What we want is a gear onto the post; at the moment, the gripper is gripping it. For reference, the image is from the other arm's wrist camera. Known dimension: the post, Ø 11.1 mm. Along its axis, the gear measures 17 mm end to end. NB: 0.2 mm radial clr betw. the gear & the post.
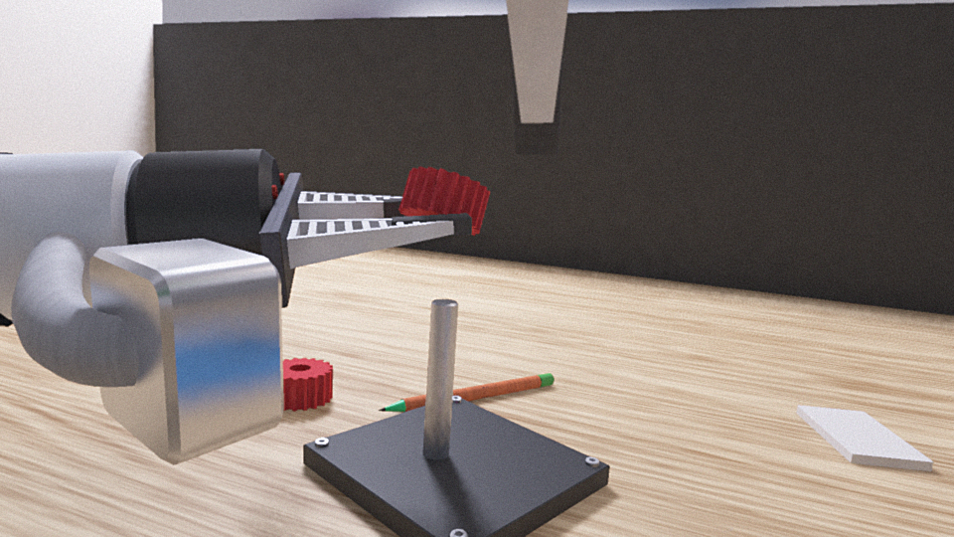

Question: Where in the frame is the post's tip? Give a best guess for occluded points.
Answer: (445, 301)

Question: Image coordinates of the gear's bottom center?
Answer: (439, 221)

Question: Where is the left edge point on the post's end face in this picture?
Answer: (433, 300)

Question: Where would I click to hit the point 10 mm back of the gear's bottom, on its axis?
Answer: (445, 199)

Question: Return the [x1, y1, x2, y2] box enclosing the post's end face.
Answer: [433, 298, 456, 304]

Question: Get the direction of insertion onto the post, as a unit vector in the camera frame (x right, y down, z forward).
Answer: [-0.07, 0.98, 0.17]

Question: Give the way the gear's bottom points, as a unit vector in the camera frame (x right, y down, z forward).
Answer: [-0.25, 0.96, -0.14]

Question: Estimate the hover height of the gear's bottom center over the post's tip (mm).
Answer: 30

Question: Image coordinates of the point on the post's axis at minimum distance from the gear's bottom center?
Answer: (449, 226)

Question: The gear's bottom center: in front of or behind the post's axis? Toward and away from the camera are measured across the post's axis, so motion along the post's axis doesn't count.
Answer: Behind

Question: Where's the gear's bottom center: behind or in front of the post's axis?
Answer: Behind

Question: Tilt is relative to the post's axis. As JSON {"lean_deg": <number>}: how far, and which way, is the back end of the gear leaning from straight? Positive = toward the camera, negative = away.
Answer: {"lean_deg": -17}

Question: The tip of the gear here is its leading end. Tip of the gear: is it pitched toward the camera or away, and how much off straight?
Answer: Toward, 17°

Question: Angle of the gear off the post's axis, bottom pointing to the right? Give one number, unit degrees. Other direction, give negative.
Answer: -12

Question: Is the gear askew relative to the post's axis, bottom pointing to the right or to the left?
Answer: Left

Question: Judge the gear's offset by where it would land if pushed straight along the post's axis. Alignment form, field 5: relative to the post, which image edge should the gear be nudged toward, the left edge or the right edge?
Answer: Right edge

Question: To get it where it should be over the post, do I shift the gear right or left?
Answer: right
